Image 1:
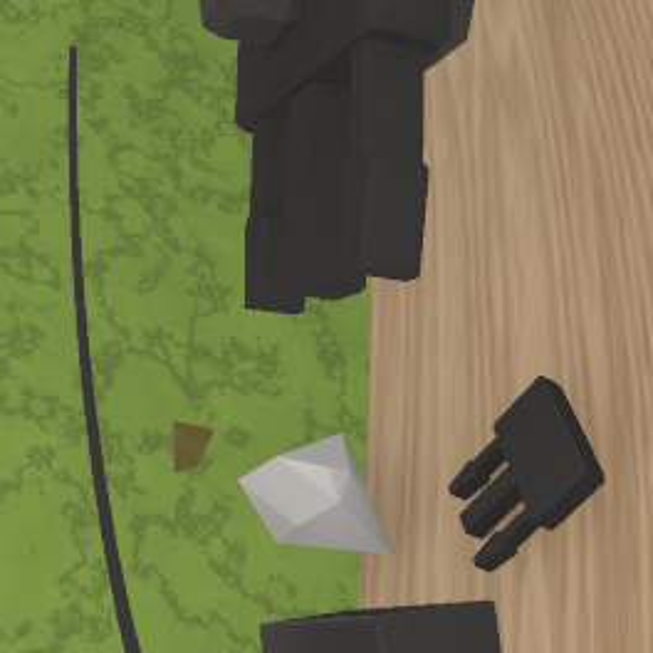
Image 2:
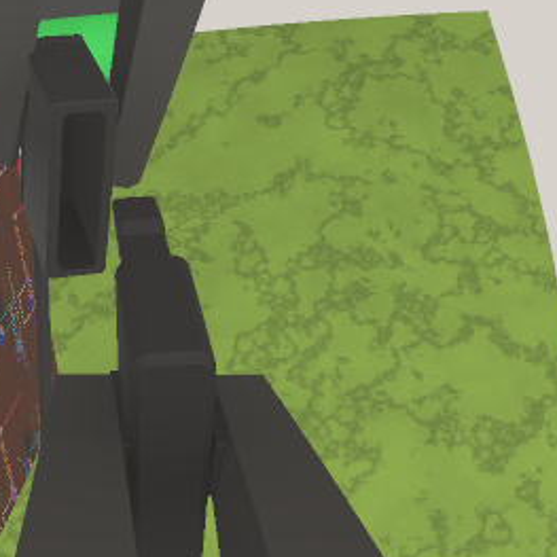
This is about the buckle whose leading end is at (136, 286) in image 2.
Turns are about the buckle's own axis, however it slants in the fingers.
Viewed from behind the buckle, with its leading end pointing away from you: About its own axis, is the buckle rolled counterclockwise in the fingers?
Yes
